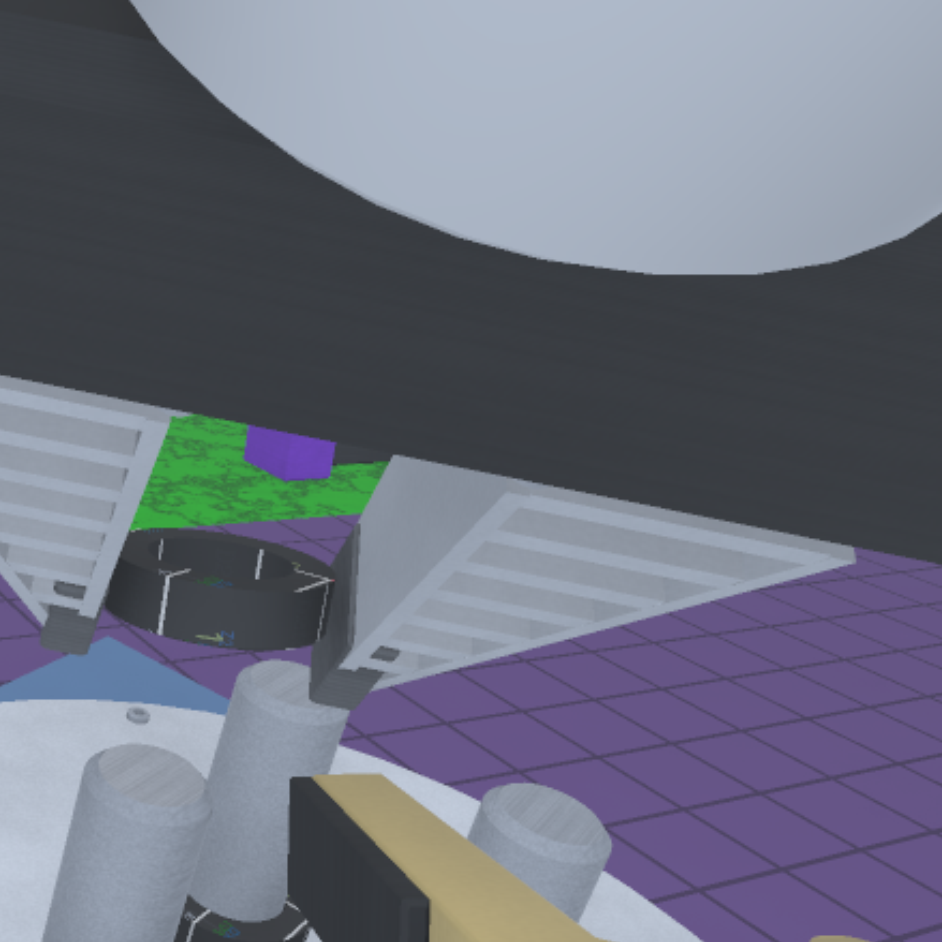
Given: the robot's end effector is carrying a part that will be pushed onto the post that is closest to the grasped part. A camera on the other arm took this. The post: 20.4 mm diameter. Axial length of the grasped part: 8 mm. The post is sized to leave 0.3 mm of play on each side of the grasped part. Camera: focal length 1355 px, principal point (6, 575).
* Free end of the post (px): (151, 774)
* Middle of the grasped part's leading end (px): (211, 613)
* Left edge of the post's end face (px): (99, 759)
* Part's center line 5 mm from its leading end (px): (217, 579)
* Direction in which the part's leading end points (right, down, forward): [-0.11, 0.96, 0.27]
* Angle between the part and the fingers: 45 deg
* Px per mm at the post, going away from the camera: 3.5

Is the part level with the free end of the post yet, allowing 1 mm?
No
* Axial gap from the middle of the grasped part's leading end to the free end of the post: 27.8 mm
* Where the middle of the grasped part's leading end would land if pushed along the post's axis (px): (167, 773)

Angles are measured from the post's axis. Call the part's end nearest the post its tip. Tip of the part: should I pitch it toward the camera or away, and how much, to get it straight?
Away, 9°

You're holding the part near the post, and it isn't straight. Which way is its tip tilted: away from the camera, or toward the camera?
toward

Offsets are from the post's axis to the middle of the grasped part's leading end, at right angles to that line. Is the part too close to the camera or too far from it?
Too far

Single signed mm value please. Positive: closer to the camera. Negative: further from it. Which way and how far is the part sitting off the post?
-1.4

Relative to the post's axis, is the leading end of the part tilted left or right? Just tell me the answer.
Right

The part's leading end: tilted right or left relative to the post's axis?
Right
